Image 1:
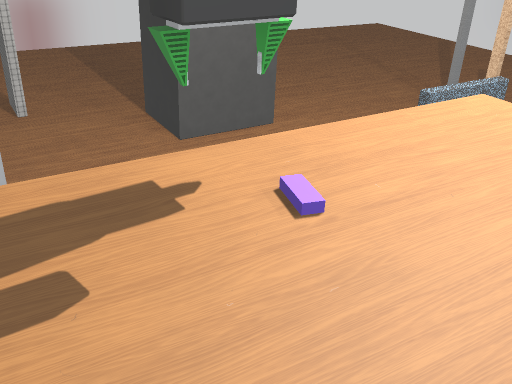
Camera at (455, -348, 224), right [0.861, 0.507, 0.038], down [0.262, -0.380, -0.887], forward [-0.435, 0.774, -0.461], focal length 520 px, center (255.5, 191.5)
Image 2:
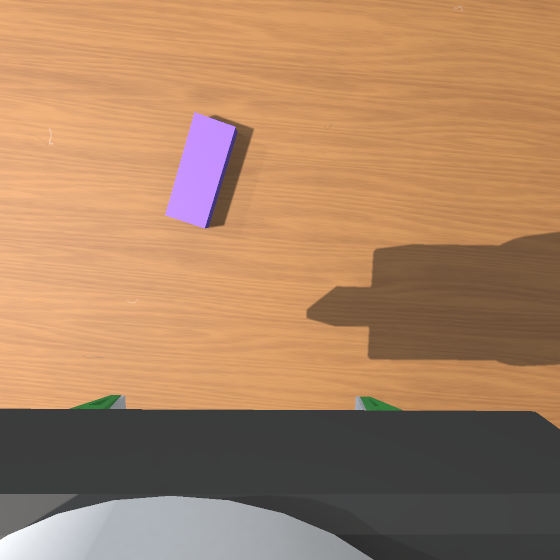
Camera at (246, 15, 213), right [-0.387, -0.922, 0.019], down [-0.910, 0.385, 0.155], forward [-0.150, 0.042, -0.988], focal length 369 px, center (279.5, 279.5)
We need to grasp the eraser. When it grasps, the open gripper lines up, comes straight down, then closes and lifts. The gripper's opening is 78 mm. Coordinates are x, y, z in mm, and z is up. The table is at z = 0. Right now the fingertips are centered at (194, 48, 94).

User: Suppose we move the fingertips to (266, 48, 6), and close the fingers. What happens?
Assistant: It's held firmly, and lifts cleanly.
